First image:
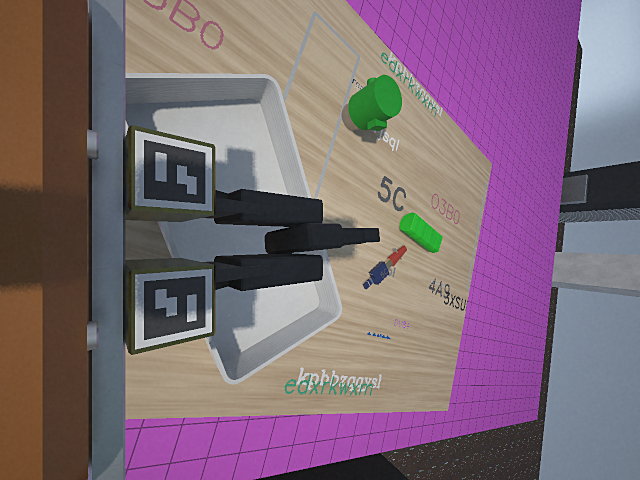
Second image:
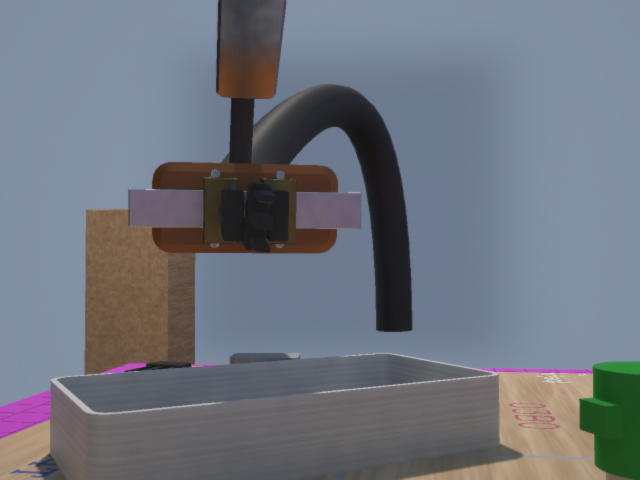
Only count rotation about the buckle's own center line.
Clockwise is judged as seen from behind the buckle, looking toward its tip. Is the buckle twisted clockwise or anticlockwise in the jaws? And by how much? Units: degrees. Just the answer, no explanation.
anticlockwise, 5.8 deg

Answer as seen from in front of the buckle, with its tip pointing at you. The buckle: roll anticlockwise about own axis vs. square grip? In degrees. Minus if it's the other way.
-5.8
